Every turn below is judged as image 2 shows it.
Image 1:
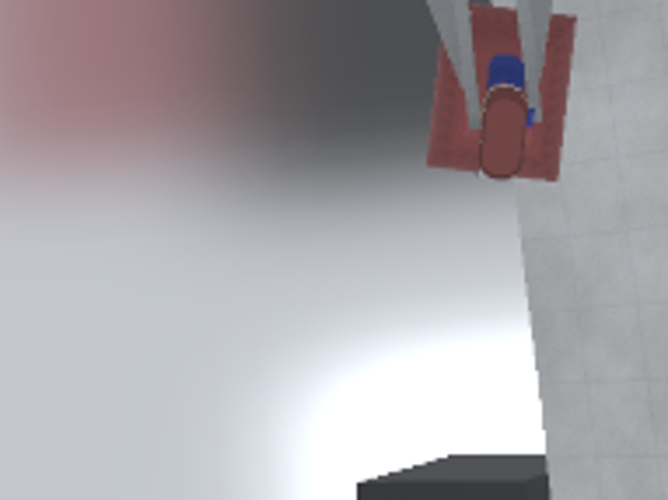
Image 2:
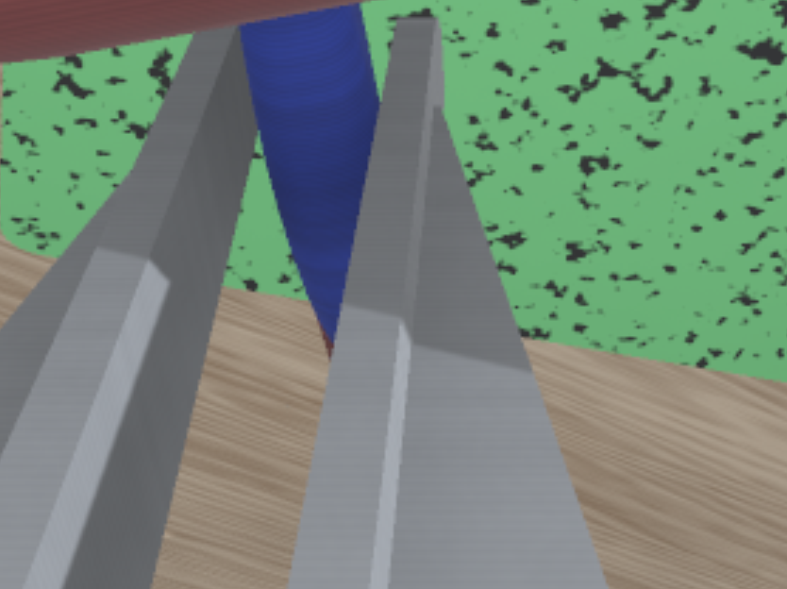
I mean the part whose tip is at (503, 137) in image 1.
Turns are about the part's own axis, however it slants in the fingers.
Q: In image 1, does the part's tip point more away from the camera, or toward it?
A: Toward

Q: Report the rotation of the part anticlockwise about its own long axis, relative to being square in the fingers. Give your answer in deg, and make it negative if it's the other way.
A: 13.5
